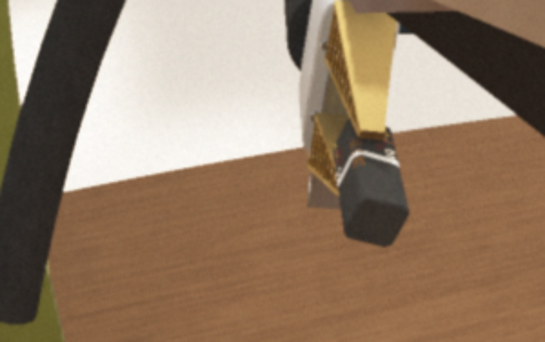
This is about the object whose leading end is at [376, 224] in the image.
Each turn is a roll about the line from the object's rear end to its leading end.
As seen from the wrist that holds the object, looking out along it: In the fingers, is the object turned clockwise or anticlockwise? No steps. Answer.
Anticlockwise
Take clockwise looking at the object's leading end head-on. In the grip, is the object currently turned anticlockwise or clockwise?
Clockwise
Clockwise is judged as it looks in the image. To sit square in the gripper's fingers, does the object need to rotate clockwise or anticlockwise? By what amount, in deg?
14° anticlockwise
